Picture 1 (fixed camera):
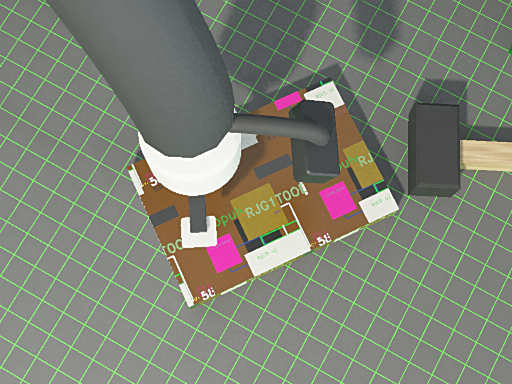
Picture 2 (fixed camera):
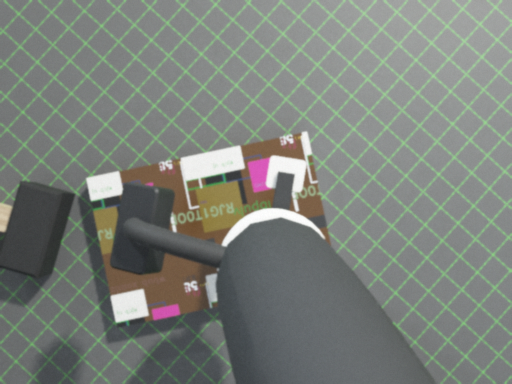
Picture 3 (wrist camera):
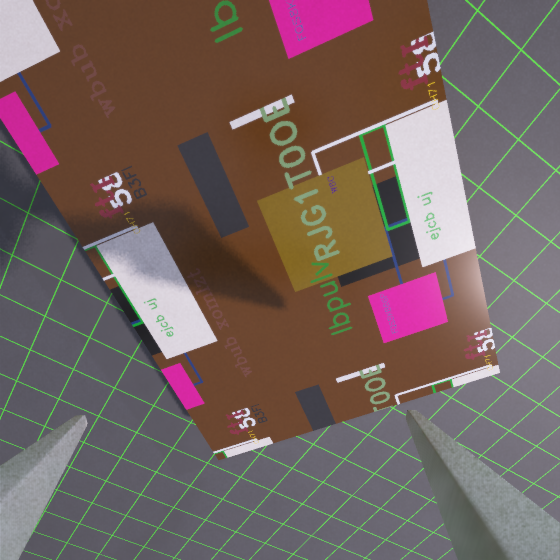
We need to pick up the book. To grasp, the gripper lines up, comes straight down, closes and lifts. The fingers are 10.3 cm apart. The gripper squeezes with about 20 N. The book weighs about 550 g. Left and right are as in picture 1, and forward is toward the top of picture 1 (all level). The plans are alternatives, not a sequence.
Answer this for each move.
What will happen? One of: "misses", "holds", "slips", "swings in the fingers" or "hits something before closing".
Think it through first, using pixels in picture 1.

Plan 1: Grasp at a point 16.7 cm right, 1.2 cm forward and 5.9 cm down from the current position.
Open fingertips: (374, 123) and (385, 229)
Their height above the table: 0.8 cm
Way in: clear.
The fingers overlap it by 1.6 cm from their tips.
They meet a corner or a slope.
That's too steep for friction to hold.
Answer: slips

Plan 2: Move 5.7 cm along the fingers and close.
Open fingertips: (200, 134) and (206, 241)
Their height above the table: 1.0 cm
Way in: a finger hits the book at (207, 239).
Answer: hits something before closing
